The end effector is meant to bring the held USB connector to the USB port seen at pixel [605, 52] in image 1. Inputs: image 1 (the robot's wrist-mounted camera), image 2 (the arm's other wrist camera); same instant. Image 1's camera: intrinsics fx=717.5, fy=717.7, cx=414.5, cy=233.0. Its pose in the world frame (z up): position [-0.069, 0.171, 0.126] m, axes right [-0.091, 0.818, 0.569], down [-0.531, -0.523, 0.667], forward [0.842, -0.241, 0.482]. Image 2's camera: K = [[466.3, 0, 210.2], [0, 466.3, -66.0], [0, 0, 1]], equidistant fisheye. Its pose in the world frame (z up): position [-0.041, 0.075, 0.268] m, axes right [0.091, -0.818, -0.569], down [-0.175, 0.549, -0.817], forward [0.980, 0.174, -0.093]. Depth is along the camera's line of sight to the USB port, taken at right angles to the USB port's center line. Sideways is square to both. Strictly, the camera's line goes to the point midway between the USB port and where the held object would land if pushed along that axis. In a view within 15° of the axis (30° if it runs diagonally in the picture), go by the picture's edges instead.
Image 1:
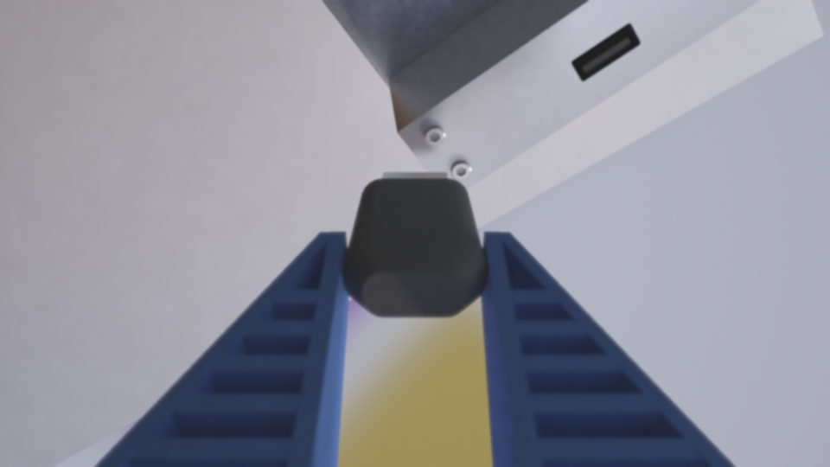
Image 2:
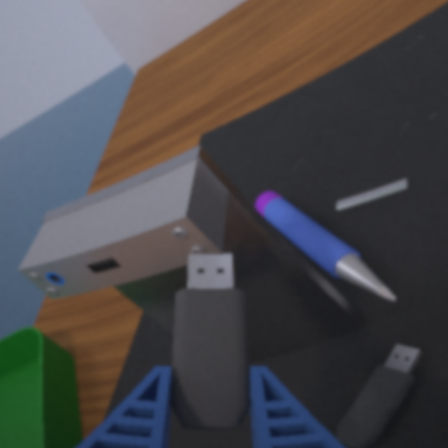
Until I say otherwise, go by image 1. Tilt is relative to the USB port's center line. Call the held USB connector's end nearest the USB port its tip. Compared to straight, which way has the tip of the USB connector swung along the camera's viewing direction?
Away from the camera

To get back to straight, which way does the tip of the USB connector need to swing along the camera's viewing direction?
Toward the camera

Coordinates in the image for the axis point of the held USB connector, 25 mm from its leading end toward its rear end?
(415, 226)

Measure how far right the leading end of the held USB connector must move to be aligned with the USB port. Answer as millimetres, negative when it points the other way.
42

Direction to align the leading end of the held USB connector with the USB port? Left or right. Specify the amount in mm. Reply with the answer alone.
42 mm right

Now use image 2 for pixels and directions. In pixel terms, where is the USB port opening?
(103, 266)

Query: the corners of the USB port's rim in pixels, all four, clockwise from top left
(85, 265), (112, 257), (122, 266), (95, 273)

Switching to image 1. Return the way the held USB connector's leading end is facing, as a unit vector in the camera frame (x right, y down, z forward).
[0.00, -0.33, 0.94]

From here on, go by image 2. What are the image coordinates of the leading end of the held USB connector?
(210, 257)

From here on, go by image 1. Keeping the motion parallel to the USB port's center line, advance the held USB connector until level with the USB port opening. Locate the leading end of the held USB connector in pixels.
(411, 163)

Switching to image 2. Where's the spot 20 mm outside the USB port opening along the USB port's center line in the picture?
(86, 310)

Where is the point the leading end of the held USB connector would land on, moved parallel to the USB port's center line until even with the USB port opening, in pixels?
(213, 237)

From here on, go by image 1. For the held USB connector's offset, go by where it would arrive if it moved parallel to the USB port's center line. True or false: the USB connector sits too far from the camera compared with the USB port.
True

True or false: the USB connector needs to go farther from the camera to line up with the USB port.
False

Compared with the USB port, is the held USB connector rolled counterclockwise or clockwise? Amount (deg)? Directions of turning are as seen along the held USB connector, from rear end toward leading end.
35° clockwise

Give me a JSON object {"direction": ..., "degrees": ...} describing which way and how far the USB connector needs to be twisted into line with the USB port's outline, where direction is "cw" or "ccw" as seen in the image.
{"direction": "ccw", "degrees": 35}

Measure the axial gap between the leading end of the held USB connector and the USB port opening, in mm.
8

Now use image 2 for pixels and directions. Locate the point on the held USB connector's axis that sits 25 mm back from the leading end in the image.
(210, 336)

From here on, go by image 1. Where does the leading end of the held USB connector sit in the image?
(415, 183)

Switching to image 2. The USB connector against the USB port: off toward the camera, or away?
toward the camera

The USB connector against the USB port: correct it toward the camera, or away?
away

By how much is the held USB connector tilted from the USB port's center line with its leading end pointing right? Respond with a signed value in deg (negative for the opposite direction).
-8

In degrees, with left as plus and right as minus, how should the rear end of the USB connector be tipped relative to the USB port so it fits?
+8°
